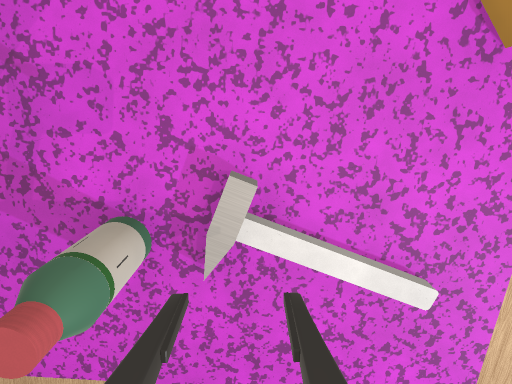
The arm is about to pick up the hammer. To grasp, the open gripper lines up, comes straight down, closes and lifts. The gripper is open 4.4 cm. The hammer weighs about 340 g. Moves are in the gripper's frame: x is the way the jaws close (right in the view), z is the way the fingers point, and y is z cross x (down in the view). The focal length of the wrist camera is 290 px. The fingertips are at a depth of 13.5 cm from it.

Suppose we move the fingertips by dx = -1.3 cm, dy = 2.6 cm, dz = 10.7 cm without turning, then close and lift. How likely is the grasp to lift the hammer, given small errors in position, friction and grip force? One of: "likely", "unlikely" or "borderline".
borderline

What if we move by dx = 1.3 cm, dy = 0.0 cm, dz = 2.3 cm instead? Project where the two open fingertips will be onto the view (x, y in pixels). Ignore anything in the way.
[221, 272] and [302, 271]

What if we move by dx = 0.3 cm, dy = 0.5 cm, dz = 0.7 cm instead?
[198, 297] and [287, 297]

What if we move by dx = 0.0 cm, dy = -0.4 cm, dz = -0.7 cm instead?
[184, 297] and [285, 296]

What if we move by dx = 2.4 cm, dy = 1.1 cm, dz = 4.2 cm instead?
[243, 272] and [314, 272]

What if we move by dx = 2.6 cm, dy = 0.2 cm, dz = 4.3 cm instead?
[246, 258] and [318, 257]

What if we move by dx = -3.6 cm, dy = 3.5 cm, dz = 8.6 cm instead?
[169, 272] and [225, 272]

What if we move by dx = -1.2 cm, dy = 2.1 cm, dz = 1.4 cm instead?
[173, 316] and [257, 316]

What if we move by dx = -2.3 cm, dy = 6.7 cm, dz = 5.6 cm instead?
[178, 335] and [241, 334]
